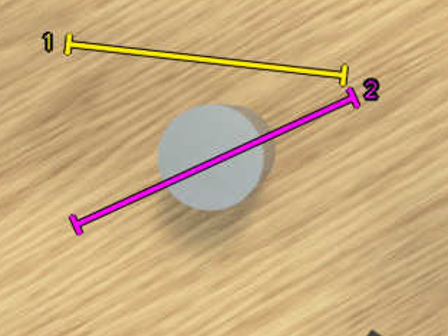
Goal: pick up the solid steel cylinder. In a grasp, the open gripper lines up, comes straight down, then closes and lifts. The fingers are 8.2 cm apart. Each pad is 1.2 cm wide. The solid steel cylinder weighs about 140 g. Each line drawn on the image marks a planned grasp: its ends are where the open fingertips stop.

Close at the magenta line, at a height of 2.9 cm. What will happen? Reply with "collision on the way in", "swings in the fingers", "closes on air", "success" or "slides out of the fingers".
closes on air
